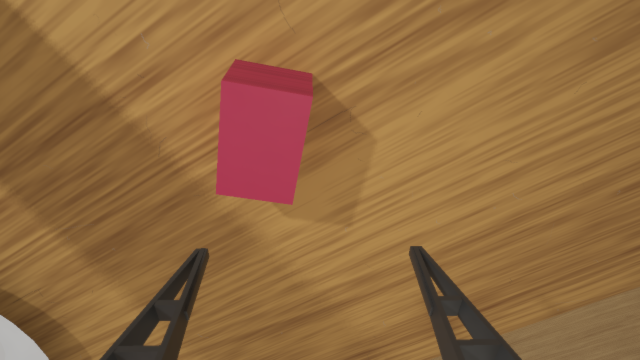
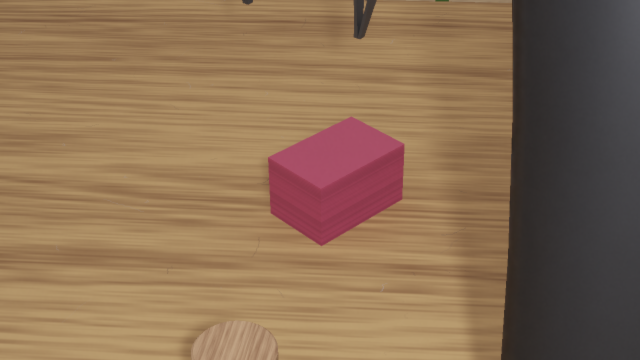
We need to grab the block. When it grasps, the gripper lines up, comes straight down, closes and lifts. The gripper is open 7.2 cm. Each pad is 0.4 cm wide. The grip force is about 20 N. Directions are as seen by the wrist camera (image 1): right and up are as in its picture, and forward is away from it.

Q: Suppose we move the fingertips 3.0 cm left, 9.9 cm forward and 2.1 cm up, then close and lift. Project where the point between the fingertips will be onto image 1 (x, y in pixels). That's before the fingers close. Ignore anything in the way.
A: [266, 186]

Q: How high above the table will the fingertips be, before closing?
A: 1.7 cm

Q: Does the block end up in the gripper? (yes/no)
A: no

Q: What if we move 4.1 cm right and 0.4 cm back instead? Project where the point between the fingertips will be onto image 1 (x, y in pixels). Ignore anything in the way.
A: [426, 253]

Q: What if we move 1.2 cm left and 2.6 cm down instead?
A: [276, 324]
